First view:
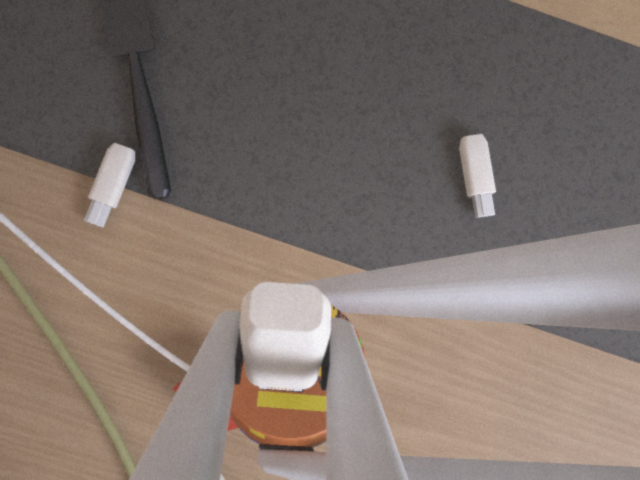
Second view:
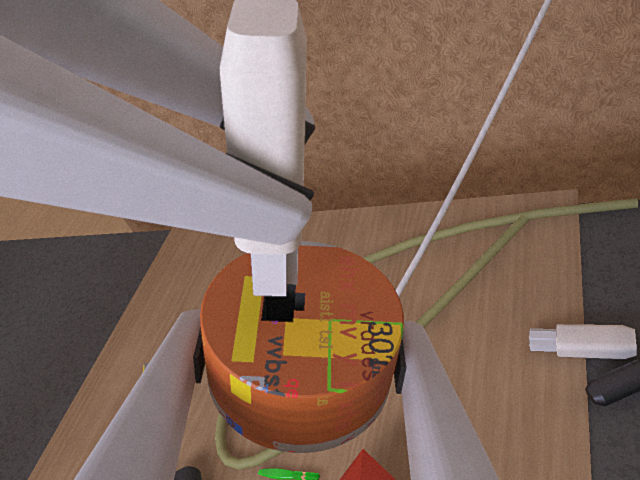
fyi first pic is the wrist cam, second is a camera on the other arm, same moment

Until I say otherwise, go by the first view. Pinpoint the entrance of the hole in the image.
(283, 379)

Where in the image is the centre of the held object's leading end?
(281, 378)

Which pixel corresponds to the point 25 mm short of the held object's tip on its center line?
(283, 352)

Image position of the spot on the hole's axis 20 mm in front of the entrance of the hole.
(283, 358)

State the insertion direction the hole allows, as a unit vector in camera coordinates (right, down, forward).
[-0.04, 0.47, 0.88]

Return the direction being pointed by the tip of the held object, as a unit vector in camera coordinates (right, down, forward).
[-0.07, 0.45, 0.89]

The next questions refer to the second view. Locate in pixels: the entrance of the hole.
(279, 300)

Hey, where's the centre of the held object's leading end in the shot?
(271, 275)

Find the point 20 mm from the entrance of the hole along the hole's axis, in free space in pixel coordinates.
(280, 232)

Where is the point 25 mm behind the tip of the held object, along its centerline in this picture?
(268, 182)

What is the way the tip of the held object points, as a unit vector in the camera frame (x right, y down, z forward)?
[-0.03, 0.72, 0.69]

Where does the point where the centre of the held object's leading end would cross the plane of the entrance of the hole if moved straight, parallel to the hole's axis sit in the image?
(271, 298)

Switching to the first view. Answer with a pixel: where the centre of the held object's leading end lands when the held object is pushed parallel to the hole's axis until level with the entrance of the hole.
(281, 384)

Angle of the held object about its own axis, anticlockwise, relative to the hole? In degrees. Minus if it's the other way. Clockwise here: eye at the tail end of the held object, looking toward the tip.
+1

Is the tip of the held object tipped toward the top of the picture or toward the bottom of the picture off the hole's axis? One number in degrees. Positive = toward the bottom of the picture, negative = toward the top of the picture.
-1

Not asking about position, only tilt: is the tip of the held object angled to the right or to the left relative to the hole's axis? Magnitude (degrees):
1° left

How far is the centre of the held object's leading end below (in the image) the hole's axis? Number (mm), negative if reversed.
+1.7

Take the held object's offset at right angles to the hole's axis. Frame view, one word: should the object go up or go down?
up
